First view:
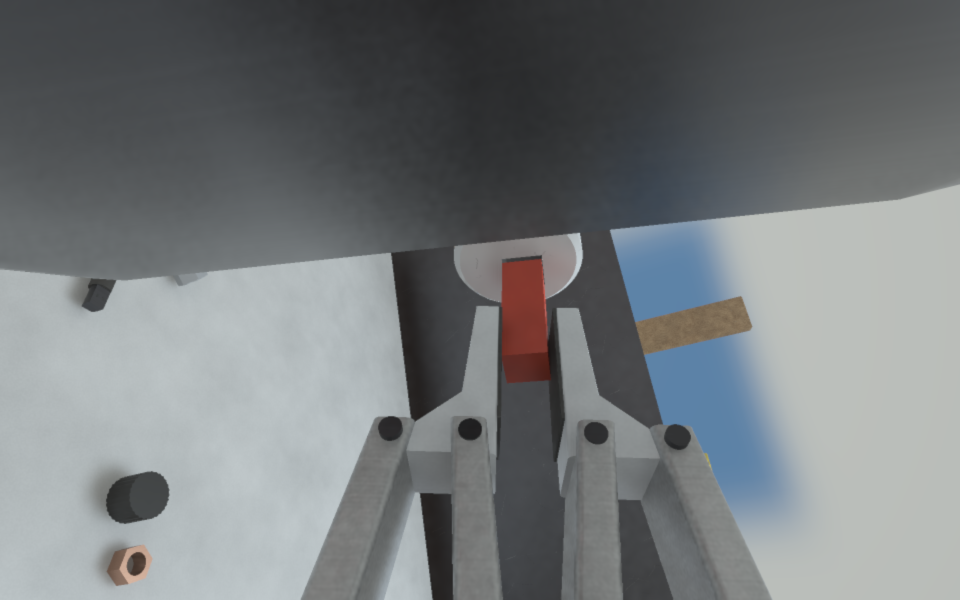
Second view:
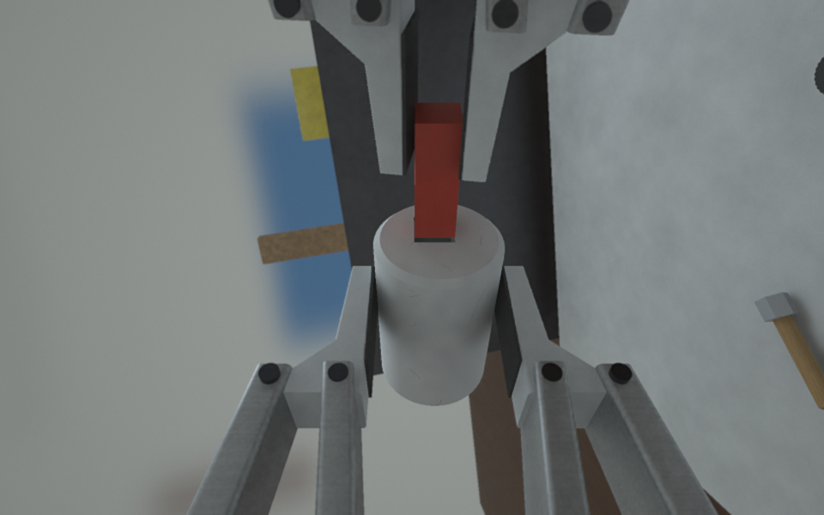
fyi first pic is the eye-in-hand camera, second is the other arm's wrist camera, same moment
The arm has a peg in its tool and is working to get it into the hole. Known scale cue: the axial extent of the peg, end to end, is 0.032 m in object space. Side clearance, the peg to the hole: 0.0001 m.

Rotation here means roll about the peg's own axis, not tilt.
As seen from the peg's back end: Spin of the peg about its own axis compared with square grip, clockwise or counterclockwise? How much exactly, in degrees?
9° counterclockwise
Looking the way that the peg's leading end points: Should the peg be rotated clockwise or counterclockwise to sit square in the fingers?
Clockwise
